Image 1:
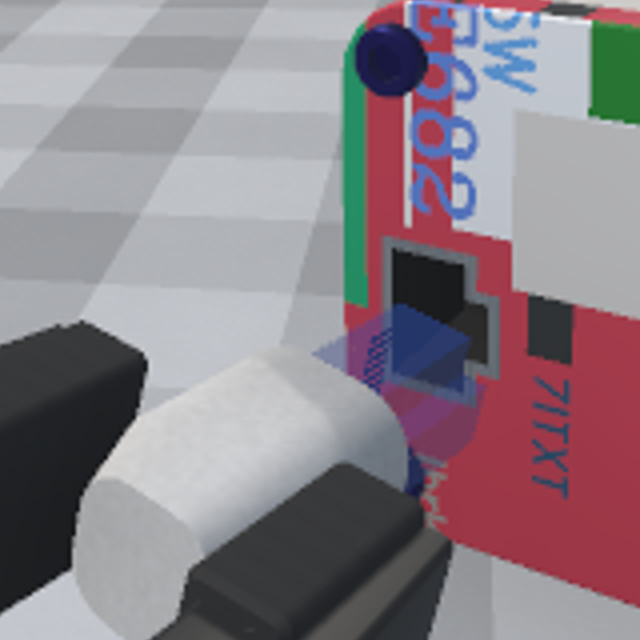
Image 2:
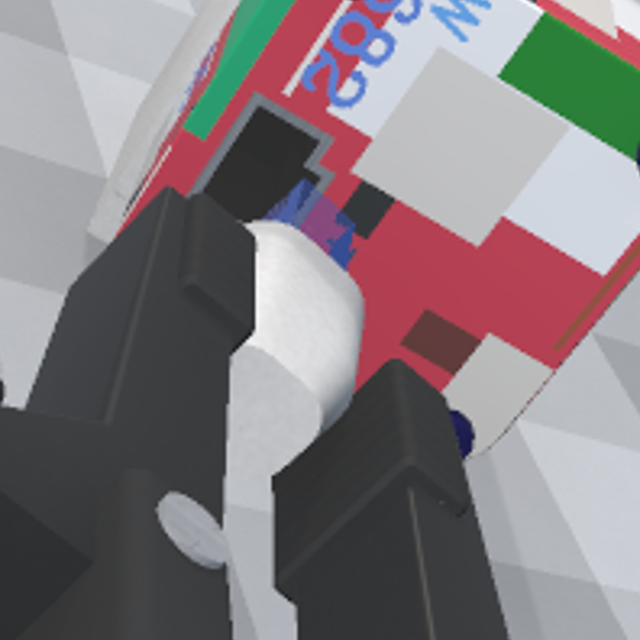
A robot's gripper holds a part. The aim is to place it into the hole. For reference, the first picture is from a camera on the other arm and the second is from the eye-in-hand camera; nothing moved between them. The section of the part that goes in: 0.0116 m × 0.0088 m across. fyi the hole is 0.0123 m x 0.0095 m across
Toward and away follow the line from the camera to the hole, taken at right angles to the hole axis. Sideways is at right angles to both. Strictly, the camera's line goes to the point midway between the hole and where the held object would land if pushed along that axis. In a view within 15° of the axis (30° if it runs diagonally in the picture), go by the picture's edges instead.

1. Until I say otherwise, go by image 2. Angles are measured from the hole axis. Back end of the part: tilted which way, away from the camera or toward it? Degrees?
Toward the camera, 5°
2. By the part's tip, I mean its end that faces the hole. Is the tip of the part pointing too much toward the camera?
No
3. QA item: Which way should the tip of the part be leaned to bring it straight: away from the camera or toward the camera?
The tip should be leaned 5° toward the camera.
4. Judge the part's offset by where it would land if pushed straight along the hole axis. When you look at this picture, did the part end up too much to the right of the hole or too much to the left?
right
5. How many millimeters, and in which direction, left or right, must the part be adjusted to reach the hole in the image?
4.4 mm, left
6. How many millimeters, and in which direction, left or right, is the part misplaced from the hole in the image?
4.4 mm, right
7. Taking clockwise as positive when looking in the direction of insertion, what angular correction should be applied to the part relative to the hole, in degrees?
-11°
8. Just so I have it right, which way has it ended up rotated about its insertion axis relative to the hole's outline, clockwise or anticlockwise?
Clockwise
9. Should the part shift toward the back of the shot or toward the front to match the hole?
Toward the front
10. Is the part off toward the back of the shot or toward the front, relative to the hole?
Toward the back
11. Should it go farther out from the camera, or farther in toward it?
Farther in toward the camera, 1.4 mm.
